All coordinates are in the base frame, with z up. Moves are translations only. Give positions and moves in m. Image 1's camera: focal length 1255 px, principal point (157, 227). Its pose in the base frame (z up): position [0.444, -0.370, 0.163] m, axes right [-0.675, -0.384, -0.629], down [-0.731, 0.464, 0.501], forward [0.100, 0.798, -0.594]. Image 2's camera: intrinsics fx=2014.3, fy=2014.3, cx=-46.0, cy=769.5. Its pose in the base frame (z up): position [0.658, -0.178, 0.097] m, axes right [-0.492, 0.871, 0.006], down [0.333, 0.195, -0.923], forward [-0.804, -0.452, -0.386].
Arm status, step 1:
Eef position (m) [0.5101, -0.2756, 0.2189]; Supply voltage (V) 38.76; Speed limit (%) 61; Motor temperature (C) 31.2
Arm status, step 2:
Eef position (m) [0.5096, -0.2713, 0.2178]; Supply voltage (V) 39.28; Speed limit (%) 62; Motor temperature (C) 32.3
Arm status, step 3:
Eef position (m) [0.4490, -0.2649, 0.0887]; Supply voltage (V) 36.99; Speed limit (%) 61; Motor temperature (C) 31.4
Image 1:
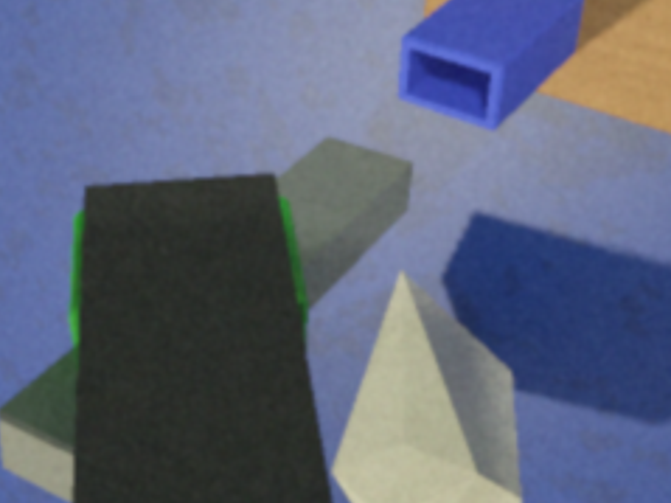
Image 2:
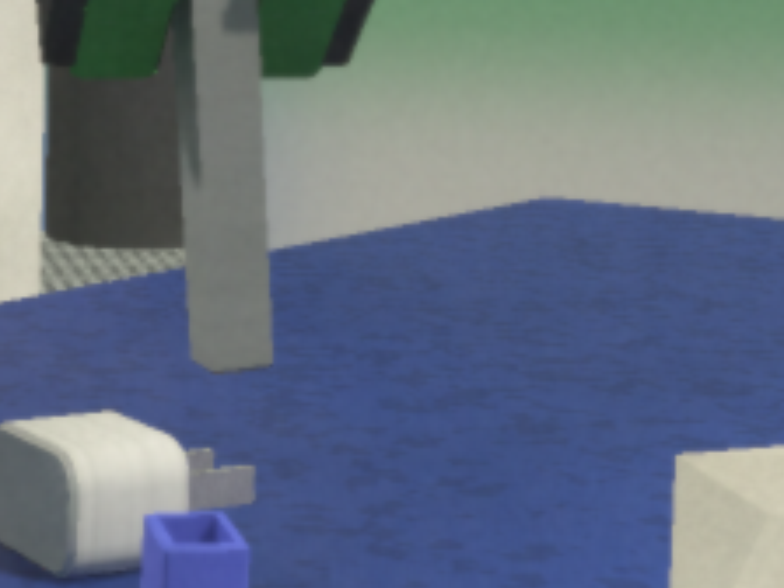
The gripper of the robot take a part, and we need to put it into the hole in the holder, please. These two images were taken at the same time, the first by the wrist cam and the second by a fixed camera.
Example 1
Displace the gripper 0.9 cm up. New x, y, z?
[0.4490, -0.2649, 0.0977]
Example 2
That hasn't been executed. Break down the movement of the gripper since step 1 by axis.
[-0.0611, 0.0107, -0.1302]
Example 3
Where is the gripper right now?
[0.4490, -0.2649, 0.0887]
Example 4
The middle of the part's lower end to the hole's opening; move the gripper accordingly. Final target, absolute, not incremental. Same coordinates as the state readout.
[0.4506, -0.2674, 0.0699]
